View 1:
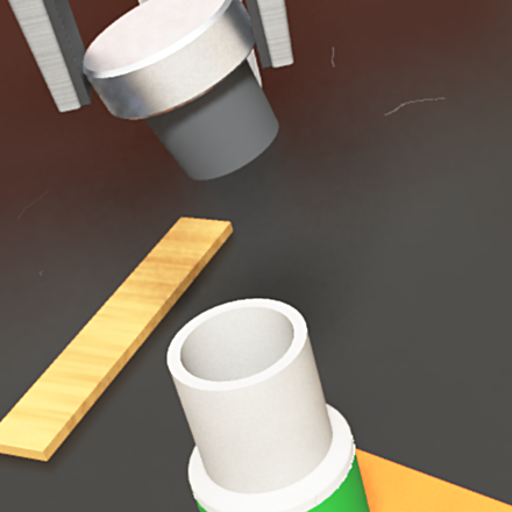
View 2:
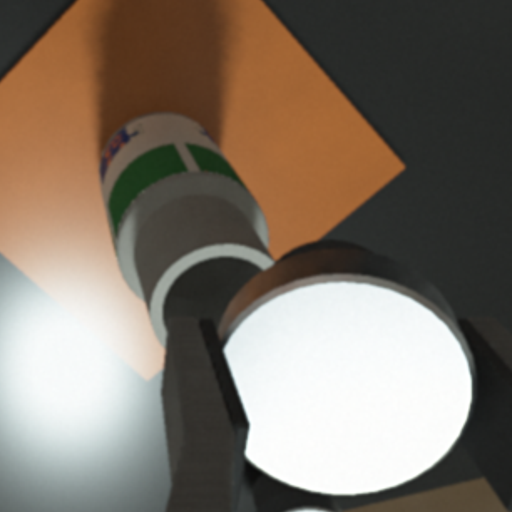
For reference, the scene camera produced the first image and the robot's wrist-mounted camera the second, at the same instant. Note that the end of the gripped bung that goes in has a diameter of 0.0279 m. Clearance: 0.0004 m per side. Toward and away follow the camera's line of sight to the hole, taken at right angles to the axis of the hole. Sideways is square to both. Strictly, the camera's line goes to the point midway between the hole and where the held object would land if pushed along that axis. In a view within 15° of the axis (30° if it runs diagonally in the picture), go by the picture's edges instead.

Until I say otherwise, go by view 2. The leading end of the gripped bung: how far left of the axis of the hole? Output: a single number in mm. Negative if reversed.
-20.5
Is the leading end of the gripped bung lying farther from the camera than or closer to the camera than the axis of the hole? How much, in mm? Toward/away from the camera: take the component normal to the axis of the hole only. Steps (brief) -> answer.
View 2: leading end at (327, 302), hole at (219, 308)
View 1: leading end at (231, 146), hole at (237, 342)
Let g be the gap along the axis, d the offset away from view 2's camera, and s the offset to the right in view 2
s ≈ 20.5 mm
In view 2 it looks 6.8 mm out along the axis: 0.5 g + 0.86 d - 0.08 s = 6.8
In view 1 it looks 46.4 mm out along the axis: 0.8 g - 0.55 d + 0.26 s = 46.4
Solving: g = 41.5 mm, d = -14.3 mm
Final answer: Closer, 14.3 mm
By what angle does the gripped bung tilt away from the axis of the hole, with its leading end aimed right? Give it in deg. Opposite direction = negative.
12
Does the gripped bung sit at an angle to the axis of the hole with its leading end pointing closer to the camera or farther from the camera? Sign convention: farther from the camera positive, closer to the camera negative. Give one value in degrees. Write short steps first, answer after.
Leading end at (327, 302)
30 mm back along its center line: (335, 376)
If it were straight, that would be at (386, 386)
The difference has a component of 26.6 px closer to the camera
At about 5.05 px/mm, that's 26.6 / 5.05 = 5.3 mm
Its tail end leans asin(5.3 / 30) = 10° that way, so its leading end points farther from the camera
Final answer: 10
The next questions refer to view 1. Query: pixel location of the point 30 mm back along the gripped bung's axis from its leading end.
(168, 44)
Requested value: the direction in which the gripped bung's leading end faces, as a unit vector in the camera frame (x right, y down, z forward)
[0.38, 0.74, 0.55]
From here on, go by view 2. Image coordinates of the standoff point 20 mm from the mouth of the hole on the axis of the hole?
(237, 349)
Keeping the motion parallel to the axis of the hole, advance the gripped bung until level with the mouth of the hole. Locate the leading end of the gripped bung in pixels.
(271, 222)
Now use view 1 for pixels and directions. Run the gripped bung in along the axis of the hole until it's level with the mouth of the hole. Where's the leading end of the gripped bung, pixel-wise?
(268, 281)
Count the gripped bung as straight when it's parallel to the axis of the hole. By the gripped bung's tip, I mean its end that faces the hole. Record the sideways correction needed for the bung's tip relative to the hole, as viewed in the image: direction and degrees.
Left, 15°
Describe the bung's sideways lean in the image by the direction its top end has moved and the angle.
Left, 15°
